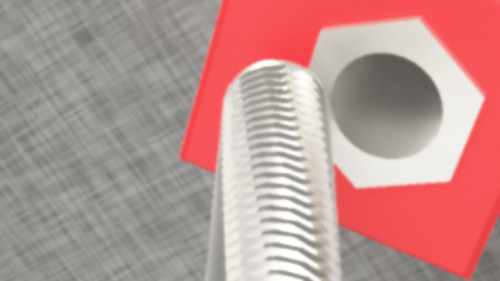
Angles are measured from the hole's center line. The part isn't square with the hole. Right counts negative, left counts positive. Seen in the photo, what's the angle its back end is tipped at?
-18°

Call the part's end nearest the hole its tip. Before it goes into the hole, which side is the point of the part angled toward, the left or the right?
It's angled toward the left.

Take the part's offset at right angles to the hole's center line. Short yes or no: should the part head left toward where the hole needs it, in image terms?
No
